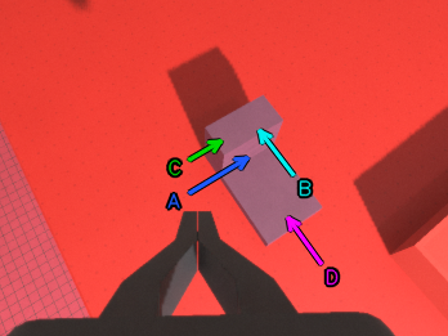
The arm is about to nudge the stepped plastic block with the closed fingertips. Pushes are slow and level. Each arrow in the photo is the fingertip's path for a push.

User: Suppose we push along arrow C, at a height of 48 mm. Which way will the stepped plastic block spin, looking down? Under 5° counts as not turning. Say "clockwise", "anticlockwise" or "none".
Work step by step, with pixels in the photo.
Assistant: The push goes from (189, 159) to (220, 141).
In the photo, it goes mostly right.
The center of mass is at (250, 157). Projected to the push's height, it's at (255, 143).
The push's line passes above the center of mass.
Pushing right, above the center of mass, turns it clockwise.
Answer: clockwise
